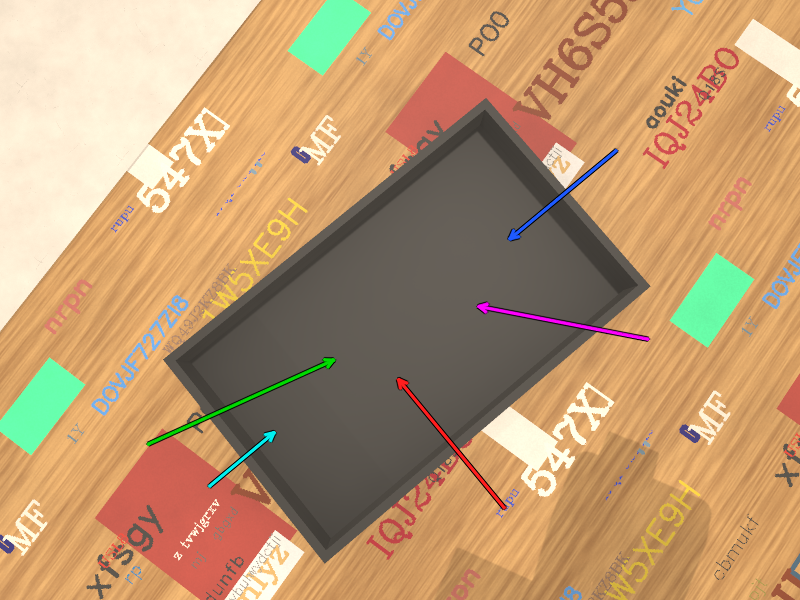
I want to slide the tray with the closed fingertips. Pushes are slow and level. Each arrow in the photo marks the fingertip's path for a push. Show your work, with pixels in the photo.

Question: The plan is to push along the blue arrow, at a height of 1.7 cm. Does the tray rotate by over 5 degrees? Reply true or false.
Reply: Center of mass: (407, 324)
Path: (616, 150) to (510, 238)
The line of the push goes through the center of mass.
That leaves almost no lever to turn it.
Answer: false
